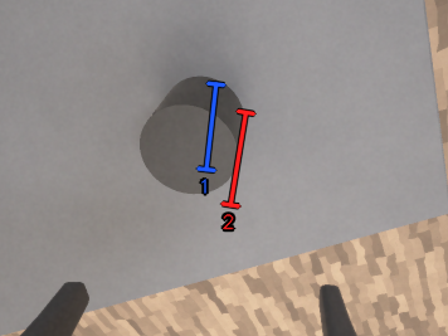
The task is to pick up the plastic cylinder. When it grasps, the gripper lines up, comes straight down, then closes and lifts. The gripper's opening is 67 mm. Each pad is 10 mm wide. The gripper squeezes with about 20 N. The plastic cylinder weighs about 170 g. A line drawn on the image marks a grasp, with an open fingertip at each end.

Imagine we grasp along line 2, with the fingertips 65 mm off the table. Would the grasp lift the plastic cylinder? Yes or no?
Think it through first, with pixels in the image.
Open fingertips: (230, 204) and (245, 112)
Way in: clear.
Between the pads: nothing. They close 2 mm short of it.
Answer: No
